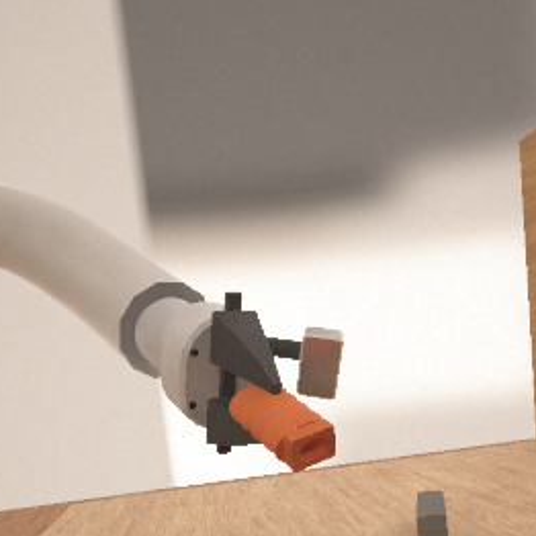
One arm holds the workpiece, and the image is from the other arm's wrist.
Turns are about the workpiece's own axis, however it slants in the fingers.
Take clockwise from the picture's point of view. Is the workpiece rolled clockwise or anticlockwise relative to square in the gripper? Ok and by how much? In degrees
anticlockwise, 12°

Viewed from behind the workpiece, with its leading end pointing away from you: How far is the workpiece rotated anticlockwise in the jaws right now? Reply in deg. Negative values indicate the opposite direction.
-12
